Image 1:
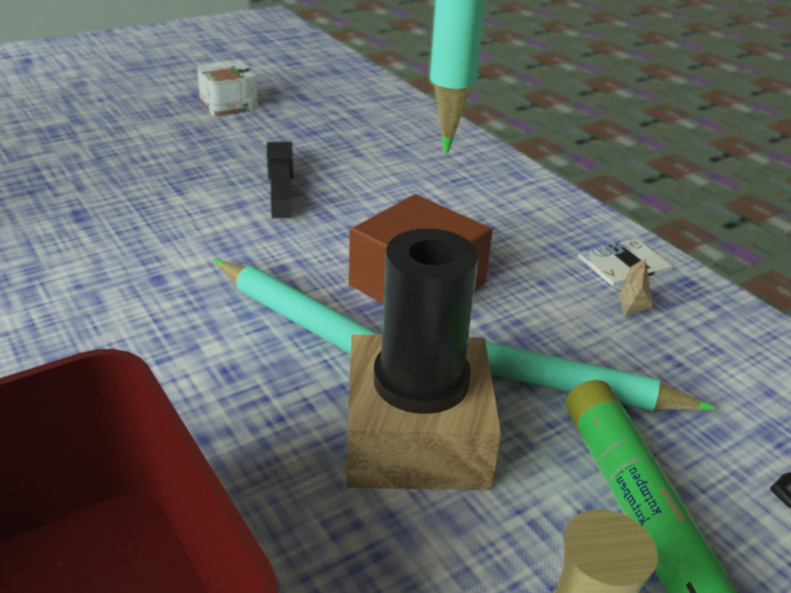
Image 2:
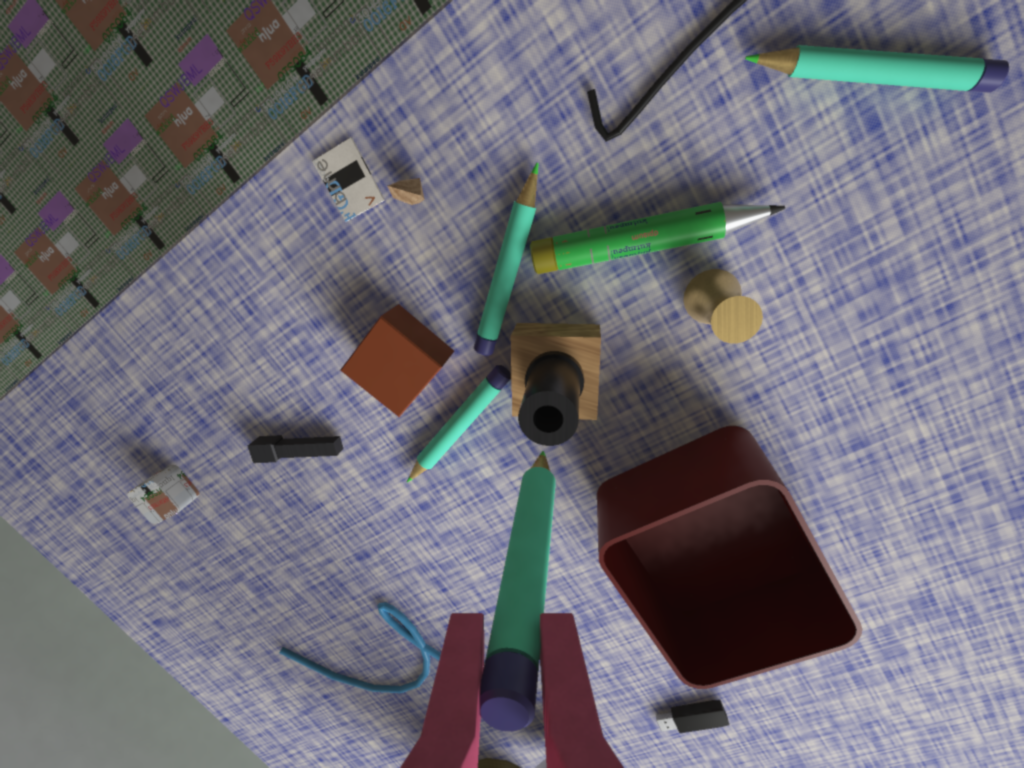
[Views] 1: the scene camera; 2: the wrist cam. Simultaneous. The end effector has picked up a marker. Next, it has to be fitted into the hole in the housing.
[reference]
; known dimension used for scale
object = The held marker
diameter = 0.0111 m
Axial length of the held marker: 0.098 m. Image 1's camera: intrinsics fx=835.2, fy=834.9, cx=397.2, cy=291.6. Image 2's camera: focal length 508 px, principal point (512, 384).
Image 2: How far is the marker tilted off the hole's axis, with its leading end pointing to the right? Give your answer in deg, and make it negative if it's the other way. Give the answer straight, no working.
-0.4

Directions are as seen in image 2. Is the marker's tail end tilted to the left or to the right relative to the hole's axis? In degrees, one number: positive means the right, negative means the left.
0.4

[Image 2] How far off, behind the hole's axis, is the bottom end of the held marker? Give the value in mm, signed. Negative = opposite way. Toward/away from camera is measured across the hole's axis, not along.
-1.4

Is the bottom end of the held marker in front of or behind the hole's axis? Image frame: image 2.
in front
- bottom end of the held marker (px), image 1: (446, 152)
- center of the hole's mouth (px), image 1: (432, 252)
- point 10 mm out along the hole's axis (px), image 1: (434, 221)
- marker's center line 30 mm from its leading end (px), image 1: (457, 35)
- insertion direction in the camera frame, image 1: [-0.05, 0.81, 0.58]
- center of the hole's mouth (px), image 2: (548, 419)
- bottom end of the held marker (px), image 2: (543, 452)
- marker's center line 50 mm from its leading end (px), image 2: (529, 543)
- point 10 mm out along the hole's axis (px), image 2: (546, 430)
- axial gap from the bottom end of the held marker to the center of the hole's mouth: 30.5 mm
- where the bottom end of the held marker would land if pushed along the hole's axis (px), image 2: (548, 416)
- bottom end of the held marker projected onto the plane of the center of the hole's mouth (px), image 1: (437, 253)
